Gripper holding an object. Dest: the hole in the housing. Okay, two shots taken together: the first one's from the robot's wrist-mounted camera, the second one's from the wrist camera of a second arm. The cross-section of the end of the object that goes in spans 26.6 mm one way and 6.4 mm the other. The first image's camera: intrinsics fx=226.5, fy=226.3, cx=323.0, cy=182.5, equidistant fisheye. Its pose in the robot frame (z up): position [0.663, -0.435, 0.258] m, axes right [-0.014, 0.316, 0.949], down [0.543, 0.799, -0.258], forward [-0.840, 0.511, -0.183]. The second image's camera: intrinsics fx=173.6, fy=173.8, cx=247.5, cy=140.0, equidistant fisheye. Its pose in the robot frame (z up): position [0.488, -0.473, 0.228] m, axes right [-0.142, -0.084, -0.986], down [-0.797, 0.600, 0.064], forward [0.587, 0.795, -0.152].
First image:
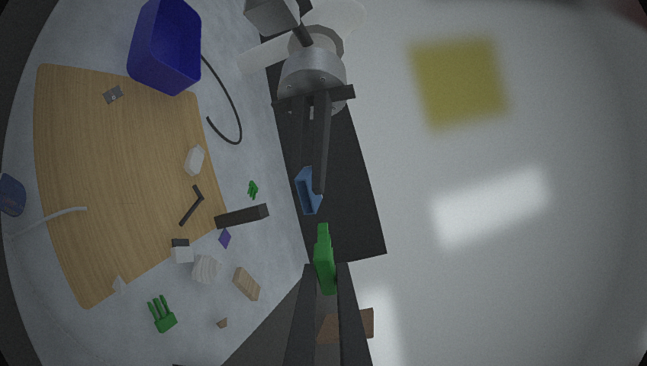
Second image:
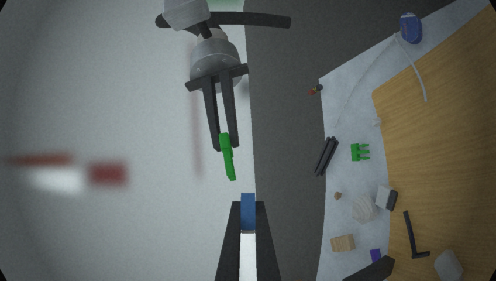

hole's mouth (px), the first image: [304, 197]
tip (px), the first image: [325, 237]
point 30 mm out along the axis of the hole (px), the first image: [292, 220]
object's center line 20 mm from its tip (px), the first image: [325, 255]
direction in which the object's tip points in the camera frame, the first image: [0.00, -0.38, 0.93]
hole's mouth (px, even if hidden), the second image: [248, 195]
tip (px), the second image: [231, 178]
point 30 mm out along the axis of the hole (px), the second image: [248, 159]
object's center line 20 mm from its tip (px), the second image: [228, 158]
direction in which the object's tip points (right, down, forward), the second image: [0.20, 0.88, -0.43]
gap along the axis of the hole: 19.4 mm
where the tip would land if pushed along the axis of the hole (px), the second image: [231, 198]
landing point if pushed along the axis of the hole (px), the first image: [330, 221]

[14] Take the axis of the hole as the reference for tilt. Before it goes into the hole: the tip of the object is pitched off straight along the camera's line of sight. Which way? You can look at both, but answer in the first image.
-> Away from the lens

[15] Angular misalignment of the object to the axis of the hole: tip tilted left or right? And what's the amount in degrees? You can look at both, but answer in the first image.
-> 9.5 degrees left

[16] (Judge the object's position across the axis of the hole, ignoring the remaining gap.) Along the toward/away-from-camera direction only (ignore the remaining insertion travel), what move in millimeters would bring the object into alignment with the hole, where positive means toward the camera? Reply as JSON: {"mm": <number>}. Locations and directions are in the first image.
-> {"mm": 11.3}

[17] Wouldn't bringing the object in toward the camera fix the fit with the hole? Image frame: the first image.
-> Yes

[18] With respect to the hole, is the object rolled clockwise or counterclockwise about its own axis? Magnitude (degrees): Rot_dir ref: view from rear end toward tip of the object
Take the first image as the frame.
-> 2.0 degrees clockwise

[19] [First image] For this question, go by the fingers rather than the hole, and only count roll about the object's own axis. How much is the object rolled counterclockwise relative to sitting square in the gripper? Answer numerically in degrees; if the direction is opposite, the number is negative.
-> 8.8
